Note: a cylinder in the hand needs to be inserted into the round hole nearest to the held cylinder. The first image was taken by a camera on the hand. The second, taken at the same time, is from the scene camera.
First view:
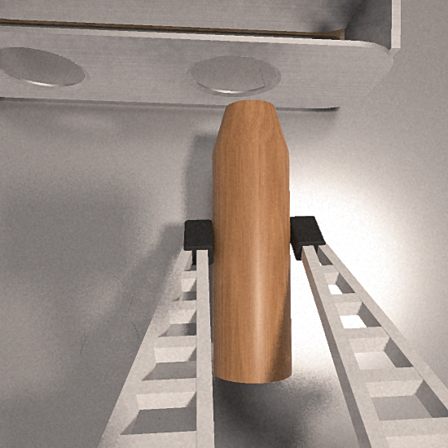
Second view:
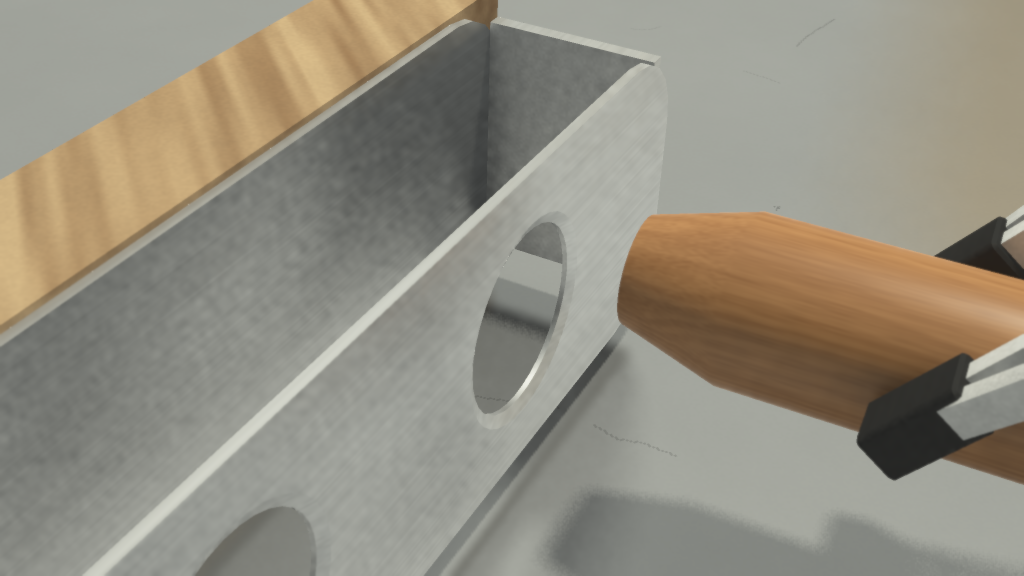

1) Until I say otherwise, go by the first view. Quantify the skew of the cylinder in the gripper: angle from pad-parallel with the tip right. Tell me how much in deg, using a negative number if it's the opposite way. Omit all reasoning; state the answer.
2
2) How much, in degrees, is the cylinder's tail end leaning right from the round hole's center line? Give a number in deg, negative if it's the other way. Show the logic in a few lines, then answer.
Tip at (249, 108)
50 mm back along its center line: (251, 251)
If it were straight, that would be at (246, 251)
The difference has a component of 4.3 px right
At about 2.9 px/mm, that's 4.3 / 2.9 = 1.5 mm
Its tail end leans asin(1.5 / 50) = 2° that way, so its tip points left
So: 2
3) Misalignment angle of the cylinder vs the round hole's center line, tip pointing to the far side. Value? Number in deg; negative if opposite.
0
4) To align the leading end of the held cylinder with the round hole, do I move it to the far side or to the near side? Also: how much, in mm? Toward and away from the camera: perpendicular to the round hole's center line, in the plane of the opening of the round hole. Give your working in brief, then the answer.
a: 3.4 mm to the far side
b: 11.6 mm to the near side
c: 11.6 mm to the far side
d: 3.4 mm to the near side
The first view: tip at (249, 108), round hole at (233, 78)
The second view: tip at (639, 269), round hole at (527, 321)
Let g be the gap along the axis, d the offset away from the first view's camera, and s the offset to the right in the first view
s ≈ 6.4 mm
In the first view it looks 9.8 mm out along the axis: 0.92 g + 0.4 d - 0.01 s = 9.8
In the second view it looks -12.9 mm across the axis (down is positive): 0.73 d - 0.69 s = -12.9
Solving: g = 15.8 mm, d = -11.6 mm
So: c
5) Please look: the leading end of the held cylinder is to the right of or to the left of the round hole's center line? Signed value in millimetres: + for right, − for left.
6.4
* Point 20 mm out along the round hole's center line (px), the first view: (231, 130)
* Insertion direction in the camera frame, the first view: [0.02, -1.00, 0.04]
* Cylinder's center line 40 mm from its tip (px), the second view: (902, 346)
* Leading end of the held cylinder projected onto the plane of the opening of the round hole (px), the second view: (546, 240)
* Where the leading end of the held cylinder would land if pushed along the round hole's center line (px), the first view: (250, 64)
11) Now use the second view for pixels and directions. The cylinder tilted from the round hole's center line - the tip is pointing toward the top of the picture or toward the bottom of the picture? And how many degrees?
Down, 1°
